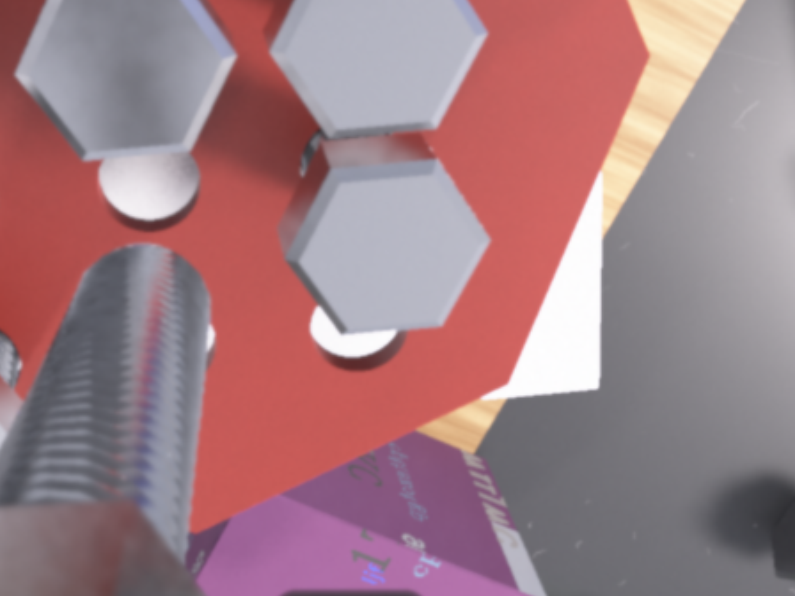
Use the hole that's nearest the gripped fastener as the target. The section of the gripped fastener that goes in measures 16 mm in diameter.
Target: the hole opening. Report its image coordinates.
[149, 184]
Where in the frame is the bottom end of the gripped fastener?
[143, 307]
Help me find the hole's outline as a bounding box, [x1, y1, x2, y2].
[97, 134, 200, 232]
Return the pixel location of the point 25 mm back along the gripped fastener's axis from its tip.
[123, 378]
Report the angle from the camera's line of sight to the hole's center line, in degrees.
18.7
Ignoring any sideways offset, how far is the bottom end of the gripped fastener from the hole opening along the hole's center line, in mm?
68.3 mm
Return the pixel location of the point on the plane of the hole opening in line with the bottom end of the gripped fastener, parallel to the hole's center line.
[145, 135]
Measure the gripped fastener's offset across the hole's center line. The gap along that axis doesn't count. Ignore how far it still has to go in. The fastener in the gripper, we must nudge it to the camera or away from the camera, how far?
Away from the camera, 8.2 mm.
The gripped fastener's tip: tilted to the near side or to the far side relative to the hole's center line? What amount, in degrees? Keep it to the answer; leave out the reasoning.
7.6 degrees to the far side
